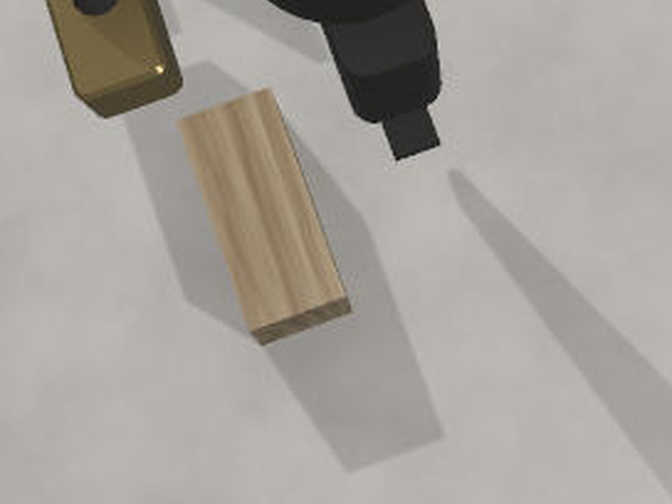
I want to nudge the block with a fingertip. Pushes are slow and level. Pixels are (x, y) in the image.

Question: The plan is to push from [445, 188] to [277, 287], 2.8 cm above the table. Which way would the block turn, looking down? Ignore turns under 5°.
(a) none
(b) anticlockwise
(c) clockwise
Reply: c

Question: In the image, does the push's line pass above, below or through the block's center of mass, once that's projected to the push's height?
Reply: Below it

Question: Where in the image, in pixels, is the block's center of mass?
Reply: [265, 217]

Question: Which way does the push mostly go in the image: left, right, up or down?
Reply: left
